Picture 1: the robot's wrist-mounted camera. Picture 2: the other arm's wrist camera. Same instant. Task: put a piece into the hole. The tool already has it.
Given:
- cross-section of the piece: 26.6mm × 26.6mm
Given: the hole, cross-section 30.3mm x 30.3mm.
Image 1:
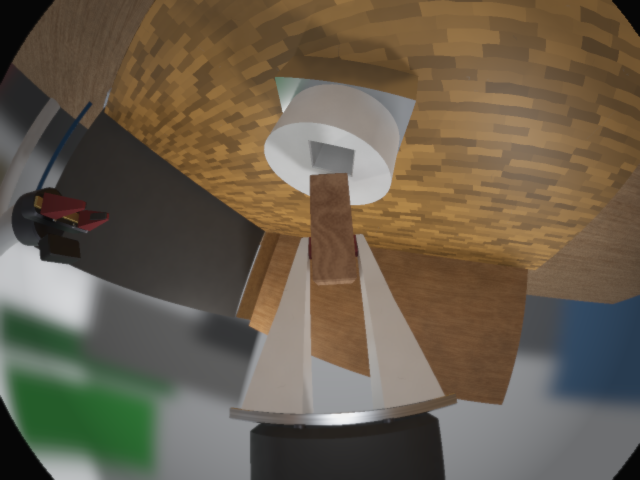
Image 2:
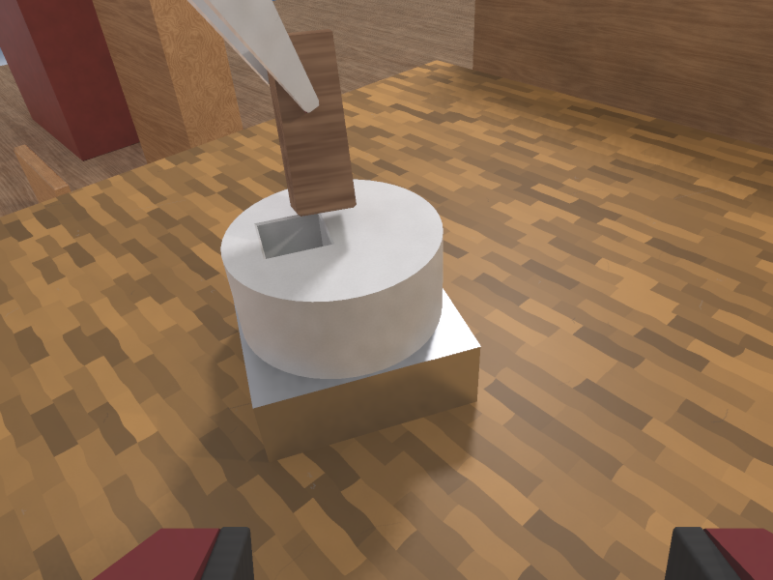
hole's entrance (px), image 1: (331, 159)
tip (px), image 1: (328, 182)
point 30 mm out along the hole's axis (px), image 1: (318, 194)
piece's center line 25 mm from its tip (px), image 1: (330, 212)
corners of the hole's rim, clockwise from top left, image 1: (309, 141), (353, 150), (351, 176), (313, 167)
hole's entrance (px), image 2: (293, 233)
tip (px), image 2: (322, 208)
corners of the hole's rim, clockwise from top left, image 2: (256, 224), (317, 211), (331, 243), (265, 257)
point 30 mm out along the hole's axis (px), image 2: (282, 175)
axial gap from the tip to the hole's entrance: 9.7 mm
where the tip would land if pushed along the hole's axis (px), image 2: (325, 225)
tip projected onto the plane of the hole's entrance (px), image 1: (332, 171)

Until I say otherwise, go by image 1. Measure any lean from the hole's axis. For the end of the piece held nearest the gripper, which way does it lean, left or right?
right

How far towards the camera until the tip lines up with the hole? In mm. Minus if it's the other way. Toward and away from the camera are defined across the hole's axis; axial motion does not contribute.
15.2

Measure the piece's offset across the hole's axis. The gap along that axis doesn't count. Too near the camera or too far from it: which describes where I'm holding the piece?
Too far from it.

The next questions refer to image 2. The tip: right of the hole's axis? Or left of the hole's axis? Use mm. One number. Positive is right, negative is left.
15.5

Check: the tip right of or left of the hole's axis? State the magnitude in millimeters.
15.5 mm right
